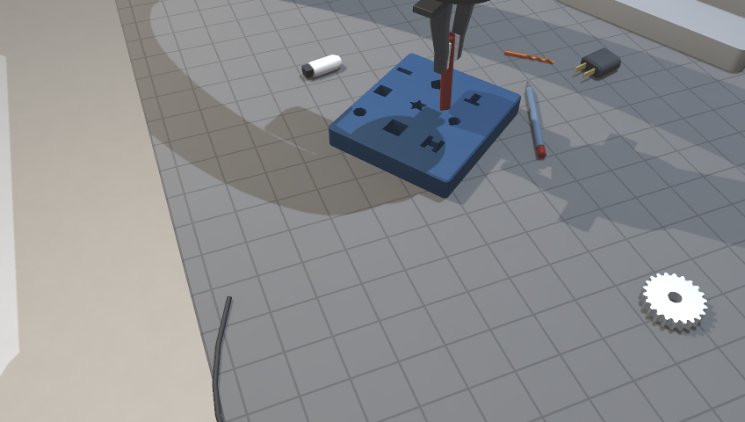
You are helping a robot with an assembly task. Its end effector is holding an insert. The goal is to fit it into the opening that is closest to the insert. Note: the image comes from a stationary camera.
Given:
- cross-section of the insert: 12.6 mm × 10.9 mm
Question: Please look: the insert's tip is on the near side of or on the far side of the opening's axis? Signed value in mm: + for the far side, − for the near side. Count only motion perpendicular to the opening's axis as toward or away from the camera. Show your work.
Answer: Tip at x=445, y=106, opening at x=454, y=120
Gap along the axis ≈ 15.7 mm
Pushed straight in, it lands at x=443, y=119
Its miss has a component of 0.6 px to the far side
Scale that way ≈ 0.65 px/mm
Offset = 0.6 / 0.65 = 0.9 mm
Answer: 0.9
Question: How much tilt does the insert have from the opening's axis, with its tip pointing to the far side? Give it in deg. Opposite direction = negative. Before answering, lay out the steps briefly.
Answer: If it were straight, the insert would be seen about 52° from end-on
It's seen about 49° from end-on
Its upper end leans 52 - 49 = 3° to the near side, so its tip points to the far side
Answer: 3
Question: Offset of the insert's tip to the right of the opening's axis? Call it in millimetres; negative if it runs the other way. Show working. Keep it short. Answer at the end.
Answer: Tip at x=445, y=106, opening at x=454, y=120
Gap along the axis ≈ 15.7 mm
Pushed straight in, it lands at x=443, y=119
Its miss has a component of 10.6 px left
Scale that way ≈ 1.03 px/mm
Offset = 10.6 / 1.03 = 10.3 mm
Answer: -10.3
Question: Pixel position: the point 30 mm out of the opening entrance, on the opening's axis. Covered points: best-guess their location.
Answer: x=457, y=96
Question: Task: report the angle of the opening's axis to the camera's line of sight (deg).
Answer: 51 degrees
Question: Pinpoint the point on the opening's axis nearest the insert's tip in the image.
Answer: x=455, y=107
